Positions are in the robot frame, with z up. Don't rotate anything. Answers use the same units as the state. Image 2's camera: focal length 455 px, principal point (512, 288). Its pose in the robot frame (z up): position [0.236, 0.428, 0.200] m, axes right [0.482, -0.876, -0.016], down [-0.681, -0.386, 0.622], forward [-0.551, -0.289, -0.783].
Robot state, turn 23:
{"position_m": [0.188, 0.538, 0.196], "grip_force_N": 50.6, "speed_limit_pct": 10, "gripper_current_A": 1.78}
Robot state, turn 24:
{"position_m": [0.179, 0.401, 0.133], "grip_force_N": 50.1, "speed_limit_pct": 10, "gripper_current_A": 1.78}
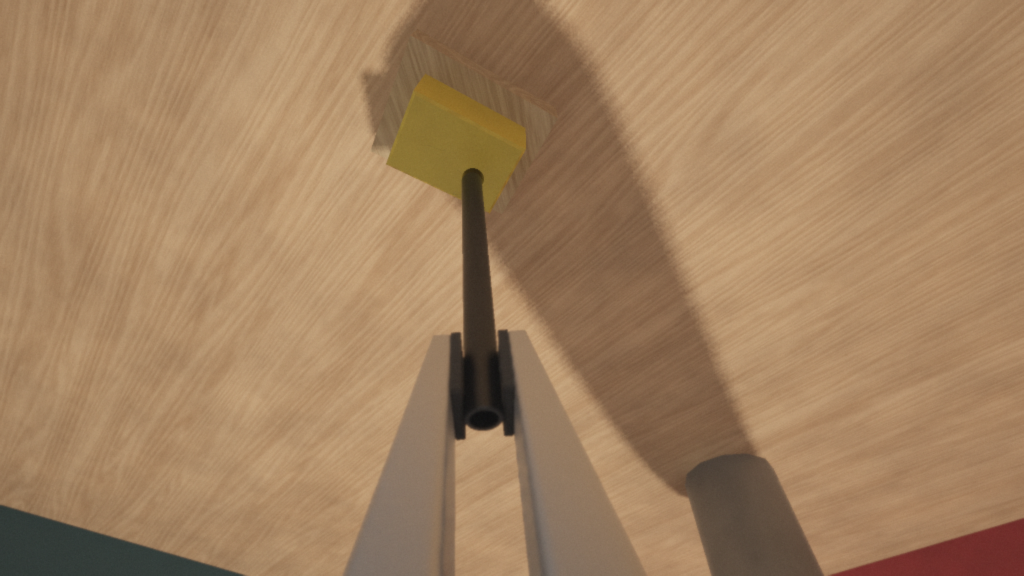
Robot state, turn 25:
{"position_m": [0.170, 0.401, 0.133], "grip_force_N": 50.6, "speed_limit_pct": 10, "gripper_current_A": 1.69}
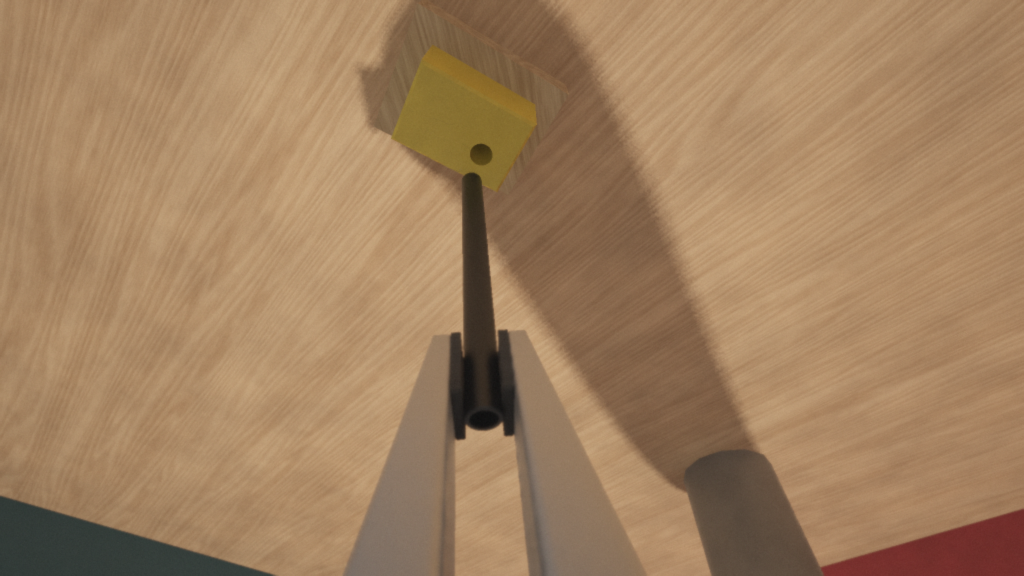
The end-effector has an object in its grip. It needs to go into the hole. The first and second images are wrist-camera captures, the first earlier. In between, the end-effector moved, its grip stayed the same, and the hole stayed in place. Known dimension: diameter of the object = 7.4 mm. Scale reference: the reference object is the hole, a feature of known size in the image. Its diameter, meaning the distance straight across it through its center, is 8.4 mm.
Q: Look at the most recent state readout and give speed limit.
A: 10%
